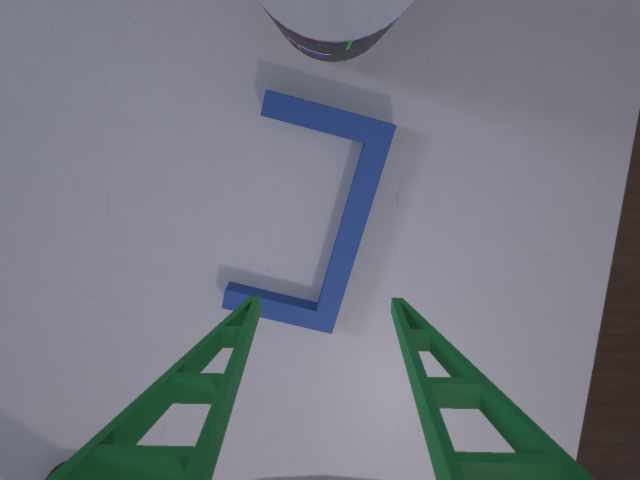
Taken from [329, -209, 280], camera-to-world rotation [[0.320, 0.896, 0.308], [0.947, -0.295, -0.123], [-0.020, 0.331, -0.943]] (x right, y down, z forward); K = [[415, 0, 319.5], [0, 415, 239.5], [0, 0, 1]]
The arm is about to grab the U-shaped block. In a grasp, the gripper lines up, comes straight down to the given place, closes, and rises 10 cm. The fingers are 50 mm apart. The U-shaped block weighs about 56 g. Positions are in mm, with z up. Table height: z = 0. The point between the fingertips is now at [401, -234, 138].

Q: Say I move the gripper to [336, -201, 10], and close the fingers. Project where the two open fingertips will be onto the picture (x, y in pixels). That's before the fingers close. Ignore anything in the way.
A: [303, 102] and [384, 103]

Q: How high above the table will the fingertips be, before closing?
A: 10 mm

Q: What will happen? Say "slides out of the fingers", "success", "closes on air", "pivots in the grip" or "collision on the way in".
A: collision on the way in

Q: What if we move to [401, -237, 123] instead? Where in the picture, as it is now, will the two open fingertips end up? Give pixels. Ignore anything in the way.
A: [258, 288] and [377, 289]

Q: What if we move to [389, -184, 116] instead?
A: [371, 220] and [493, 221]

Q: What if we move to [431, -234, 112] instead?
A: [293, 332] and [400, 334]

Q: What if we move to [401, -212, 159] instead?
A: [313, 314] and [464, 317]
